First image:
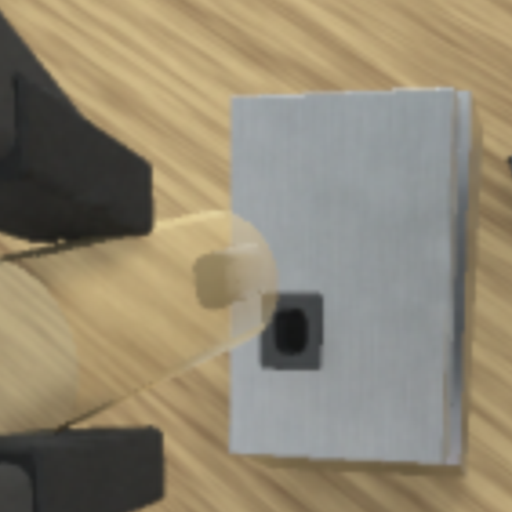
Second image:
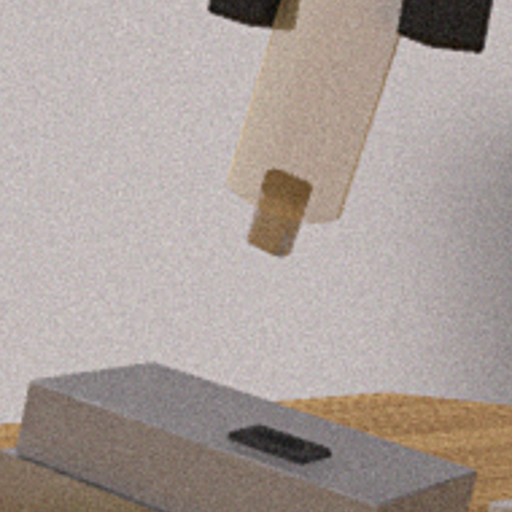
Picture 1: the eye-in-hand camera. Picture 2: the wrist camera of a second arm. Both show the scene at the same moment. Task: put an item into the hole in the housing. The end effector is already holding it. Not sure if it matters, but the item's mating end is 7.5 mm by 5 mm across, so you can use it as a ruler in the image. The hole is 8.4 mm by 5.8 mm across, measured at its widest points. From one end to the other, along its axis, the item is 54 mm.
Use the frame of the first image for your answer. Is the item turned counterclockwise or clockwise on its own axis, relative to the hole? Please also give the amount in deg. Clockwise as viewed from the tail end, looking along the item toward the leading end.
Counterclockwise, 3 deg

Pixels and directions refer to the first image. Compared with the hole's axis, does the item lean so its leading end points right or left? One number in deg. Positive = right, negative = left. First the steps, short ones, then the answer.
Leading end at x=249, y=269
50 mm back along its center line: x=28, y=345
If it were straight, that would be at x=103, y=251
The difference has a component of 85.3 px left
At about 9.15 px/mm, that's 85.3 / 9.15 = 9.3 mm
Its tail end leans asin(9.3 / 50) = 11° that way, so its leading end points right
Answer: 11

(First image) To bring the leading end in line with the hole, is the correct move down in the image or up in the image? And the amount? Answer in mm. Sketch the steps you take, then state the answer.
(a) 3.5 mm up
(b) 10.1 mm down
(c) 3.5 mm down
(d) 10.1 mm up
Leading end at x=249, y=269, hole at x=290, y=331
Gap along the axis ≈ 29.3 mm
Pushed straight in, it lands at x=296, y=274
Its miss has a component of 56.9 px up in the image
Scale that way ≈ 5.64 px/mm
Offset = 56.9 / 5.64 = 10.1 mm
Answer: b

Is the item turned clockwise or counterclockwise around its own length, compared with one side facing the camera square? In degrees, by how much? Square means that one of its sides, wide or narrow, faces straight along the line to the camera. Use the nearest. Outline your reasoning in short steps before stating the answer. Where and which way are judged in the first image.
Across its leading end, its midline runs from x=246, y=243 to x=252, y=294
Square to the camera, that would run from x=241, y=244 to x=257, y=293
So it's rolled about 14° clockwise
Answer: Clockwise, 14 deg

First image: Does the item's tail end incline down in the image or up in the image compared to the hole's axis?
Down

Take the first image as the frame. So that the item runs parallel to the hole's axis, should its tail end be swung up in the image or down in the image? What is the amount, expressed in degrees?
Up, 11 deg
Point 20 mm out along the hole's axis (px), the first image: x=259, y=335
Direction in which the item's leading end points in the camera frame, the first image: [0.41, -0.28, 0.87]
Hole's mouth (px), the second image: x=280, y=440
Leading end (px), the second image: x=268, y=246
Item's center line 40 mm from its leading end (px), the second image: x=343, y=10
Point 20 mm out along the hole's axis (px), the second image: x=307, y=319
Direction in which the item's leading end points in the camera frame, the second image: [-0.22, 0.87, 0.45]
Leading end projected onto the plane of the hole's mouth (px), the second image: x=229, y=420

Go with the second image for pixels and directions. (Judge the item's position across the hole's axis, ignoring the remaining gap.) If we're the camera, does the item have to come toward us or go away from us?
toward us
